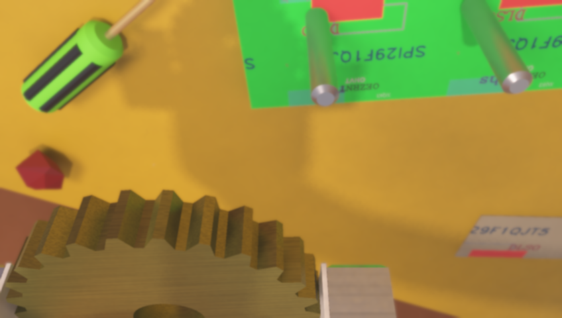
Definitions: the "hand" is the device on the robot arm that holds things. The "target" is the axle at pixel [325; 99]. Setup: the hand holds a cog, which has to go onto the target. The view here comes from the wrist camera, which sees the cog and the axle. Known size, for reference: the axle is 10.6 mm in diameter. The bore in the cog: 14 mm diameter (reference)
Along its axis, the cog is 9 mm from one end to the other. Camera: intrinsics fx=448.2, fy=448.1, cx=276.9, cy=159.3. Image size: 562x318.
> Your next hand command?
Move the cog 39.2 mm to the right and 23.0 mm away from the viewer. Then slide it straight on.
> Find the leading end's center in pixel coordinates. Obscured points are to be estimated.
[177, 276]
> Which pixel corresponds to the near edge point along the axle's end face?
[326, 92]
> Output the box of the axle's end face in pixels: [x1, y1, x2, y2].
[316, 92, 334, 105]
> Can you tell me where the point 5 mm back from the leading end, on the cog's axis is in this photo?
[173, 299]
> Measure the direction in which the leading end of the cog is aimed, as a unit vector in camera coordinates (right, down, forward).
[0.00, -0.74, 0.67]
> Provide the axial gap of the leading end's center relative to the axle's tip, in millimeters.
84.5 mm
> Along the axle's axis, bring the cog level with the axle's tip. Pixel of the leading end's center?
[214, 44]
